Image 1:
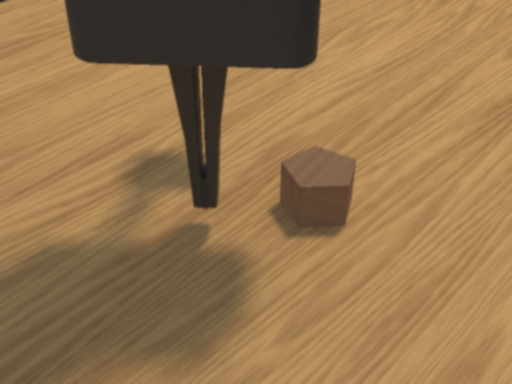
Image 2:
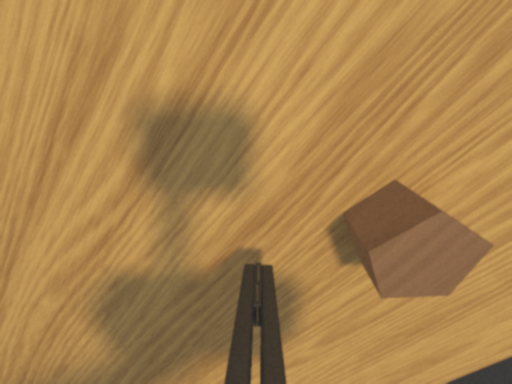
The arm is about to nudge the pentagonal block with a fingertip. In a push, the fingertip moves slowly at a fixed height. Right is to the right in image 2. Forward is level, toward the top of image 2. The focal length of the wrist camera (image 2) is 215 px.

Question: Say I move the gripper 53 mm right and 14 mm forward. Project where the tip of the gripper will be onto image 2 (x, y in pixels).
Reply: [374, 252]

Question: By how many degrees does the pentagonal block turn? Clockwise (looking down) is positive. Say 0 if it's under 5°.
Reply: 0

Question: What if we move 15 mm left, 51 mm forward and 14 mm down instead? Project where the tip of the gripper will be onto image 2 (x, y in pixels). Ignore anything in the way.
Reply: [225, 162]

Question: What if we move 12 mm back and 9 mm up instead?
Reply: [257, 305]

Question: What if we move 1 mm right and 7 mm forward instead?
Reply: [261, 262]
